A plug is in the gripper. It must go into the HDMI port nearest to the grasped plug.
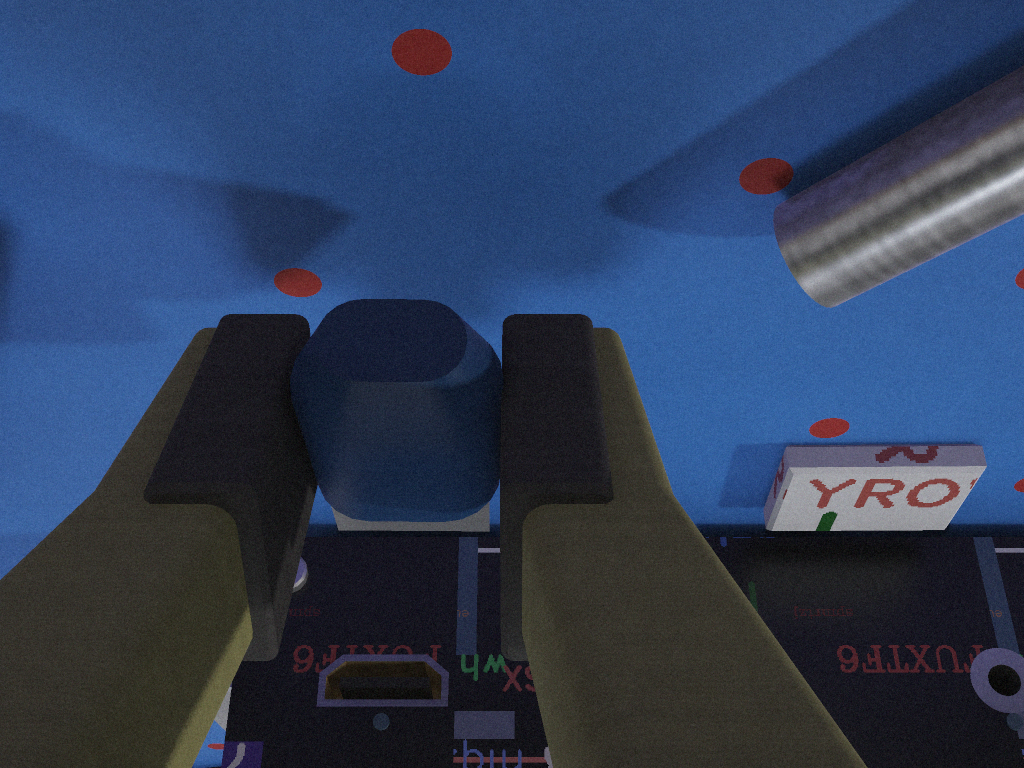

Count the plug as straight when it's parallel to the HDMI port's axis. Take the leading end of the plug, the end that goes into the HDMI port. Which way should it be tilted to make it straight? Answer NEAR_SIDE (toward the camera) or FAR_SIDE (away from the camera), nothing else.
NEAR_SIDE
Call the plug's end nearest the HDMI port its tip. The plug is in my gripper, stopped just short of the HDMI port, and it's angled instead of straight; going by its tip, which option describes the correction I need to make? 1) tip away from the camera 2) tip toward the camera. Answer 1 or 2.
2
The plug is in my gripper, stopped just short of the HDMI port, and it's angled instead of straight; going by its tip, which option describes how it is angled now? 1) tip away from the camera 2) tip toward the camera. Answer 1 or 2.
1
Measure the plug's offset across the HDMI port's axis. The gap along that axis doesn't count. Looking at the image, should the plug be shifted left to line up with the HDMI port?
Yes
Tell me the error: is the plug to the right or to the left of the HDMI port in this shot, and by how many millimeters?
To the right, 7.0 millimeters
